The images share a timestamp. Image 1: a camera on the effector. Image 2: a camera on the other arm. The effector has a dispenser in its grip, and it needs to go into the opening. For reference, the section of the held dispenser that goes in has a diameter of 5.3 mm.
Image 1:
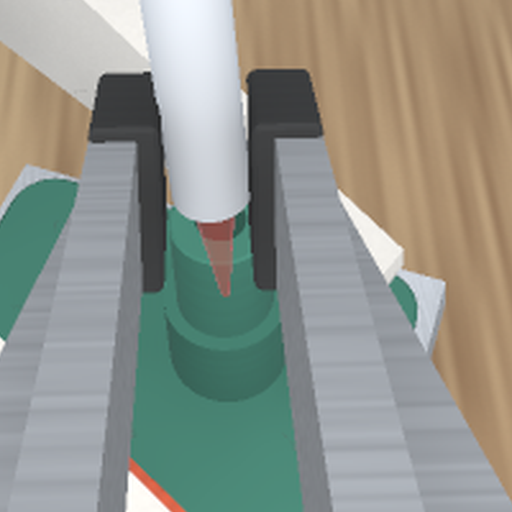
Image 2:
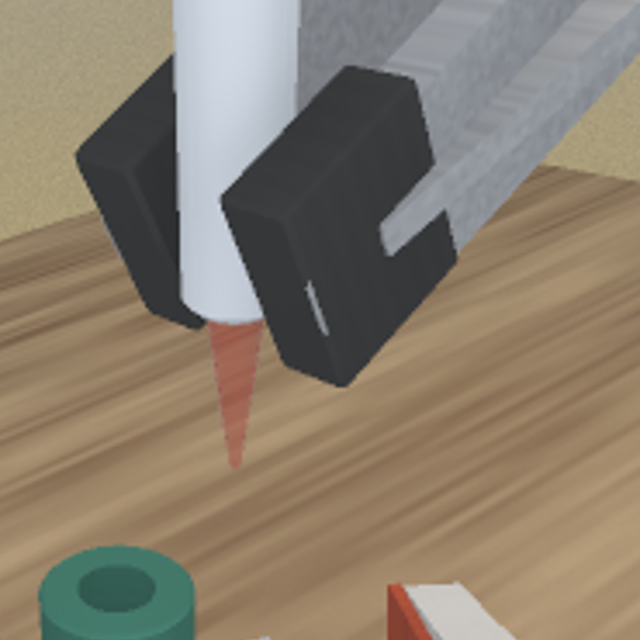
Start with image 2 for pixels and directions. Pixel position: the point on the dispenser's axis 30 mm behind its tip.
x=235, y=165
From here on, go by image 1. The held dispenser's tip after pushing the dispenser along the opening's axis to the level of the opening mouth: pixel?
x=227, y=320
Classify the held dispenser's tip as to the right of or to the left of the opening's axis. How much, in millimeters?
0 mm
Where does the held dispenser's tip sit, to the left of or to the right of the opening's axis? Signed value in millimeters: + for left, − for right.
0
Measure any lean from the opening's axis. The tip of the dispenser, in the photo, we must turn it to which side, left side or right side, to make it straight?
left
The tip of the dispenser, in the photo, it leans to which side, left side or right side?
right
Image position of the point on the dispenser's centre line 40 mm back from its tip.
x=192, y=51
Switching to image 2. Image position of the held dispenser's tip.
x=235, y=464
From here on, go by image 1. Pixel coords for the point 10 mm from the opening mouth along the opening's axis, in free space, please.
x=217, y=173
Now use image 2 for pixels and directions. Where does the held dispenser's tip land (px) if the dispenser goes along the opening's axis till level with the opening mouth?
x=233, y=518
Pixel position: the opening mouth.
x=116, y=588
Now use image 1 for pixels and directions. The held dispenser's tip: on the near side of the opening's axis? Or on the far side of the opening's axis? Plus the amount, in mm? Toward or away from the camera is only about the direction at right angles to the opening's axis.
near side, 16 mm
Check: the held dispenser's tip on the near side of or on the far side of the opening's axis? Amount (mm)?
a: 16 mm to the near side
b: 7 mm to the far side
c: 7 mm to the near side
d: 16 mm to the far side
a
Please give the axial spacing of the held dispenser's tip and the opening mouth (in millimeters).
6 mm
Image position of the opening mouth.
x=220, y=219
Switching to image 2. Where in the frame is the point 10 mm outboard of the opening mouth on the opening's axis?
x=114, y=496
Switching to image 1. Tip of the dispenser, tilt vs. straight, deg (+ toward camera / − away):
5°
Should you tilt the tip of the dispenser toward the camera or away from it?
away
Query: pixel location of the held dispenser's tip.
x=225, y=293
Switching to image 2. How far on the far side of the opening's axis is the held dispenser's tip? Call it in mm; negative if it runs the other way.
11
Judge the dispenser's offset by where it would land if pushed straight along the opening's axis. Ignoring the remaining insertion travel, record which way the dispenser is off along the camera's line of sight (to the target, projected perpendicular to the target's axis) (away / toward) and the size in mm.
Away, 11 mm
